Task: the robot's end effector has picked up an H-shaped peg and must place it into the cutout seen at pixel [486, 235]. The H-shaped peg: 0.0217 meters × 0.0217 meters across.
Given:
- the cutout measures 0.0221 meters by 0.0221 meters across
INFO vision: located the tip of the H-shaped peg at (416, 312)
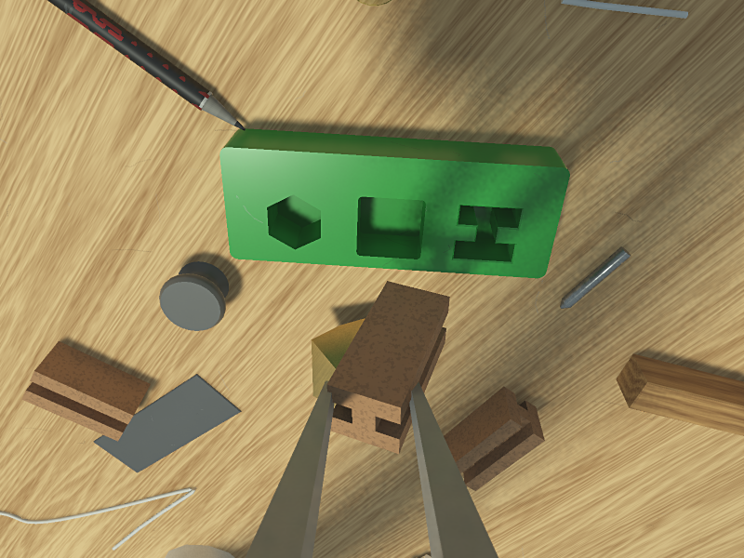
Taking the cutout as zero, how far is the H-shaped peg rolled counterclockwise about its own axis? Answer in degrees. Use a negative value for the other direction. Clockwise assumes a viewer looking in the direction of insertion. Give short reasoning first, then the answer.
Across its tip, its midline runs from (386, 304) to (447, 320)
Matched to the cutout, that would run from (386, 304) to (447, 321)
So it's rolled about 1° counterclockwise
Answer: 1

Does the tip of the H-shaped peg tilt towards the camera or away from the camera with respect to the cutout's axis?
Towards

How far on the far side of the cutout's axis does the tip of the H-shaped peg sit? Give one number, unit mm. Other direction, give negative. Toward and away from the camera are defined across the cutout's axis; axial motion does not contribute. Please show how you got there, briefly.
Tip at (416, 312), cutout at (486, 235)
Gap along the axis ≈ 29.0 mm
Pushed straight in, it lands at (415, 268)
Its miss has a component of 23.8 px away from the camera
Scale that way ≈ 2.31 px/mm
Offset = 23.8 / 2.31 = 10.3 mm
Answer: 10.3

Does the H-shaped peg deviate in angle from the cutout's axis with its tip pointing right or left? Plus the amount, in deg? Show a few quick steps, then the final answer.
Tip at (416, 312)
30 mm back along its center line: (385, 375)
If it were straight, that would be at (418, 371)
The difference has a component of 33.8 px left
At about 3.3 px/mm, that's 33.8 / 3.3 = 10.2 mm
Its back end leans asin(10.2 / 30) = 20° that way, so its tip points right
Answer: Right, 20°

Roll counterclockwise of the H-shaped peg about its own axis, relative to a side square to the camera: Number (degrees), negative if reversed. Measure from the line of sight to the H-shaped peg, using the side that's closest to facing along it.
16
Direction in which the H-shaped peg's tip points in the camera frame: [0.37, -0.61, 0.70]
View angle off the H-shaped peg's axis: 46°
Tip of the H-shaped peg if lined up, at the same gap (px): (497, 276)
